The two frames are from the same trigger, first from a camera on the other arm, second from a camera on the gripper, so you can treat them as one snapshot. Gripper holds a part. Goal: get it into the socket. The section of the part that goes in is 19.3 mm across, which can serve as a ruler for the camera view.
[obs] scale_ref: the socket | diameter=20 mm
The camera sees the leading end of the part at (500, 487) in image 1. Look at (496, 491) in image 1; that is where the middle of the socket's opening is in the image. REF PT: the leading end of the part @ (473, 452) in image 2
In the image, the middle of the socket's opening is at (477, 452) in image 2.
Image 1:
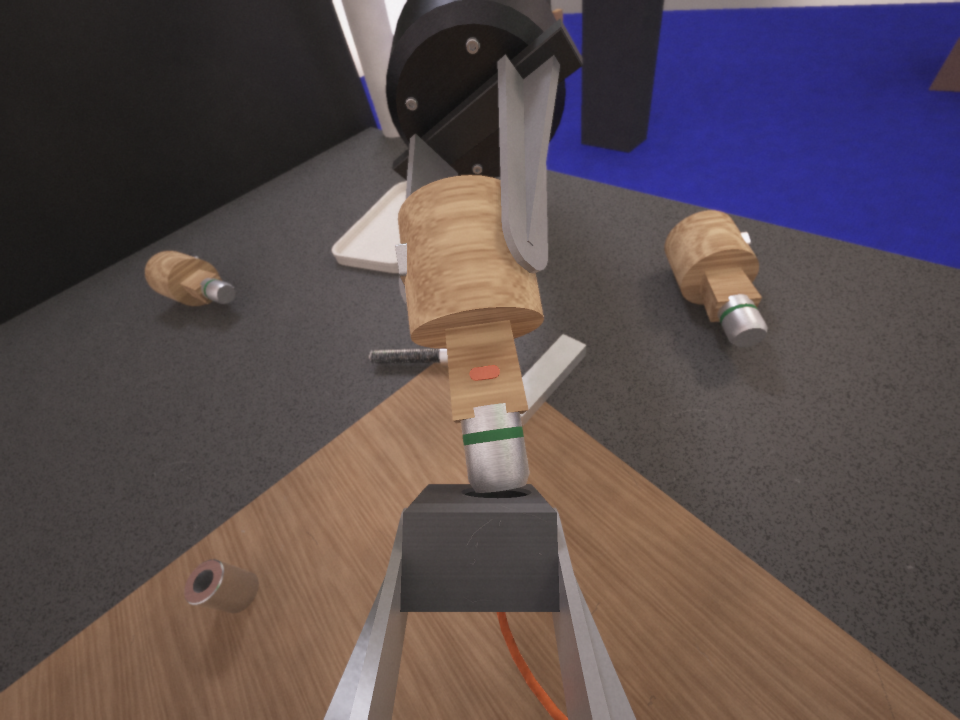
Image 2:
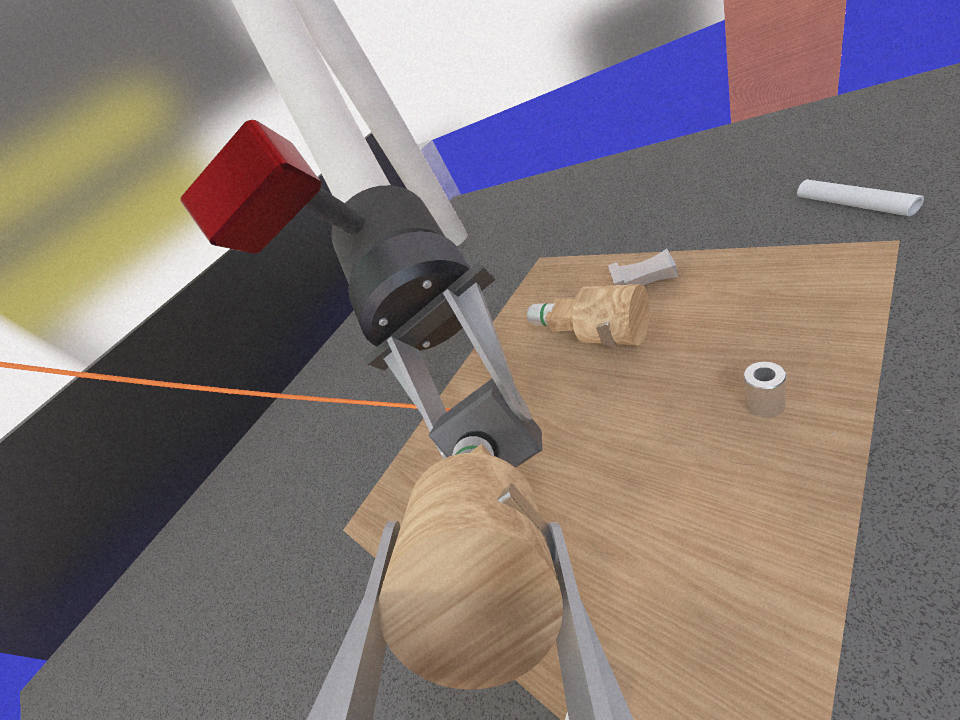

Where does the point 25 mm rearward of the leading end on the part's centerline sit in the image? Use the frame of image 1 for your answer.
(488, 408)
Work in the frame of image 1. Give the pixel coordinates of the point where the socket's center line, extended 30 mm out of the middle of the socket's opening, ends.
(495, 396)
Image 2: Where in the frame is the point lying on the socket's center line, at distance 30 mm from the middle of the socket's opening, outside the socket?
(467, 485)
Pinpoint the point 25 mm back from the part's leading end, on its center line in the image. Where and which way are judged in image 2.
(472, 477)
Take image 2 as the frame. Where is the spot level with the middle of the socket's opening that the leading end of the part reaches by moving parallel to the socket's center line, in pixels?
(473, 451)
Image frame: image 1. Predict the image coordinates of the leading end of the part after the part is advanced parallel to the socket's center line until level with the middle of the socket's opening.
(500, 492)
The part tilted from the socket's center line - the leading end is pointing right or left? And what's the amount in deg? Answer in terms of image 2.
6.9° left
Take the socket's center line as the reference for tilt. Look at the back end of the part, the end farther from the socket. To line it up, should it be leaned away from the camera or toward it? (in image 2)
Away
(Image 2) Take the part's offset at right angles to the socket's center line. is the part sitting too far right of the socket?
no
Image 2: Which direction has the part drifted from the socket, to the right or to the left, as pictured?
It has drifted to the left.
